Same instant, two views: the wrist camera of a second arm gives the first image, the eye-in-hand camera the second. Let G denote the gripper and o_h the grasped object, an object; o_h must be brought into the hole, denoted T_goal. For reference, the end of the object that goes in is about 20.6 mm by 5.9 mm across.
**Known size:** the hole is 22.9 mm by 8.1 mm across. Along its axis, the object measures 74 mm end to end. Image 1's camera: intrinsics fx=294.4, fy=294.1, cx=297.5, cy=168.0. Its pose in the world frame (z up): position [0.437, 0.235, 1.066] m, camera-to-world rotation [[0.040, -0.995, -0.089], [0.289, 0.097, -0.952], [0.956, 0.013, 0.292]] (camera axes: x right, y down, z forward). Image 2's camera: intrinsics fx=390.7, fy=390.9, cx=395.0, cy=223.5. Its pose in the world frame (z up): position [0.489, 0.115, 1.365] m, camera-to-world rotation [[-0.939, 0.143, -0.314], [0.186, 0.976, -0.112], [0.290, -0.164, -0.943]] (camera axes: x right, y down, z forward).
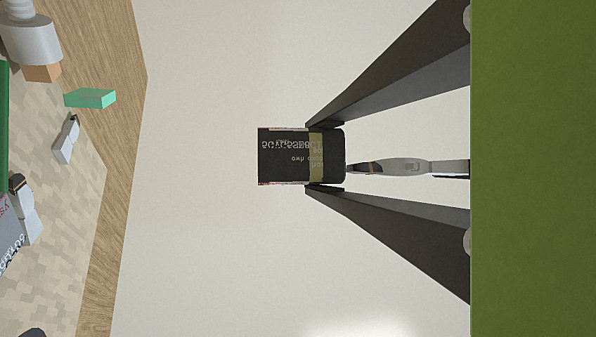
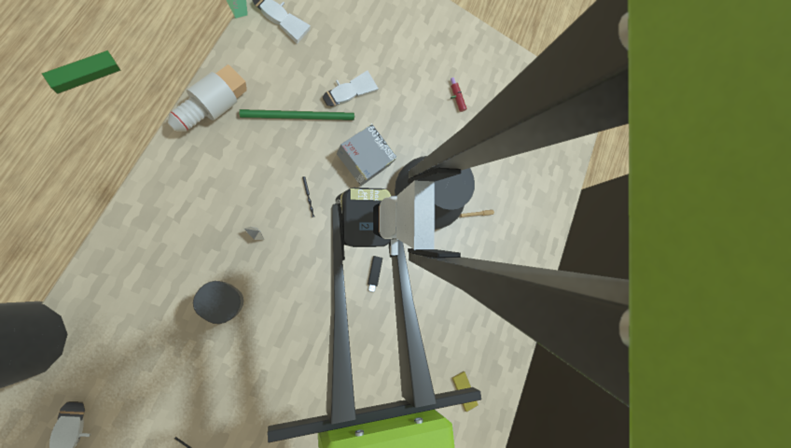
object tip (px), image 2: (380, 219)
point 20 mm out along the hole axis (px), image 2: (387, 219)
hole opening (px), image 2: (379, 219)
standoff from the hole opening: 7.0 mm
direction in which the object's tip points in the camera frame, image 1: [-0.99, 0.00, -0.15]
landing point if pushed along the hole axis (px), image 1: (337, 168)
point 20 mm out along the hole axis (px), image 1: (371, 169)
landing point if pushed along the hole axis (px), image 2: (377, 219)
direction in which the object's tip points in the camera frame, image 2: [-0.28, 0.01, 0.96]
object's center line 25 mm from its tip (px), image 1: (391, 168)
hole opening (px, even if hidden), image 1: (337, 170)
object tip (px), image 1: (349, 168)
